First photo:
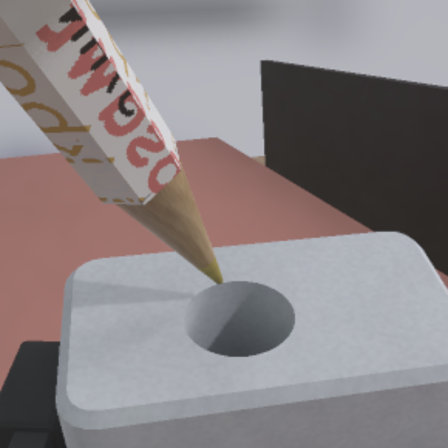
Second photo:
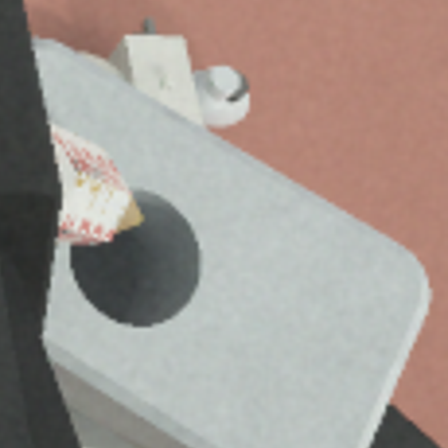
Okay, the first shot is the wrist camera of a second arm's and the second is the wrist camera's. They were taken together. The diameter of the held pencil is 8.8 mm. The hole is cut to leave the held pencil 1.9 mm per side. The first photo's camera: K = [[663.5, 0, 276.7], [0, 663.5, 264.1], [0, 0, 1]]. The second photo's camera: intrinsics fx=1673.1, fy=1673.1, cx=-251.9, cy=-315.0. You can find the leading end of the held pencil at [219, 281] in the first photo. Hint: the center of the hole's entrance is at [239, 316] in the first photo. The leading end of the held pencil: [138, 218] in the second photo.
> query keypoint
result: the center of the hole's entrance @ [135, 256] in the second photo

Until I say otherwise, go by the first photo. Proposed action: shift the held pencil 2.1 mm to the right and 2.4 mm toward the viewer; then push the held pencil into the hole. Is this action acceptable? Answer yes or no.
No. Swing the held pencil's tail end 21 degrees to the right and 17 degrees away from the viewer, pivoting on its leading end. Then make that move, and slide it straight in.
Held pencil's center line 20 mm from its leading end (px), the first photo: [135, 164]
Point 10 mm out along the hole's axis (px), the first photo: [238, 244]
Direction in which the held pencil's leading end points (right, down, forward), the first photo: [0.31, 0.54, 0.79]
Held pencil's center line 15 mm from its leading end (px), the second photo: [95, 201]
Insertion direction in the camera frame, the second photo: [0.00, 0.39, 0.92]
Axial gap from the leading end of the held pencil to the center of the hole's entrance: 3.2 mm
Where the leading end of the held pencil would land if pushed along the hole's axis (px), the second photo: [131, 221]
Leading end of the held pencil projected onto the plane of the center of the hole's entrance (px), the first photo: [220, 302]
